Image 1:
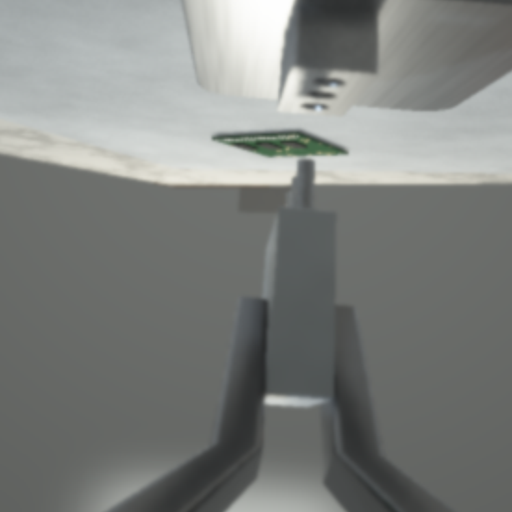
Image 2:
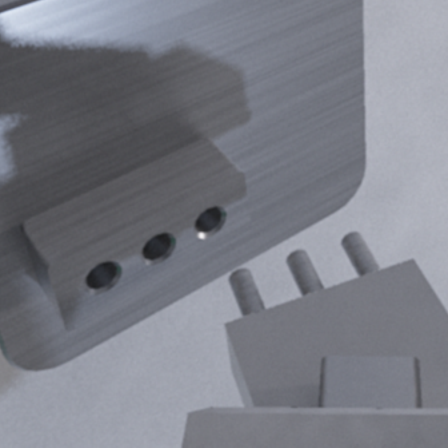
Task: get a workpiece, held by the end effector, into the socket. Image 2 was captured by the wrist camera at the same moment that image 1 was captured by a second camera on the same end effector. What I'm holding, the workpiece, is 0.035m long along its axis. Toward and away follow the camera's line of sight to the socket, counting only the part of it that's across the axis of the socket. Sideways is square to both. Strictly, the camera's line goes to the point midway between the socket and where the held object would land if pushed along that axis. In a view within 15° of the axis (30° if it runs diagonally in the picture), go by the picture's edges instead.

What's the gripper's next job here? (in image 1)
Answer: Swing the workpiece's tail end 15 deg further from the camera, pivoting on its tip. Move the workpiece 2.9 mm to the right and 14.1 mm nearer to the camera. Then guide it straight in.
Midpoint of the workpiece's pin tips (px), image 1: (300, 178)
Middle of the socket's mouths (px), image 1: (321, 95)
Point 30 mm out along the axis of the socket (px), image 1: (312, 288)
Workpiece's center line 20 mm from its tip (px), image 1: (294, 294)
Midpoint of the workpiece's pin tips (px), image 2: (296, 258)
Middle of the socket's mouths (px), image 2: (158, 249)
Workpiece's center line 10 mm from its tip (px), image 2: (323, 314)
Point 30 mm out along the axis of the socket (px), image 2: (281, 406)
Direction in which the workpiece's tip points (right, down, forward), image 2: [-0.39, -0.51, 0.76]
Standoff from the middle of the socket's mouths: 12.2 mm
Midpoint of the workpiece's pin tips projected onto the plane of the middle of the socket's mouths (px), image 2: (249, 208)
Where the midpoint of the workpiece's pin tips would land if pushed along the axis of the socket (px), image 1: (303, 113)
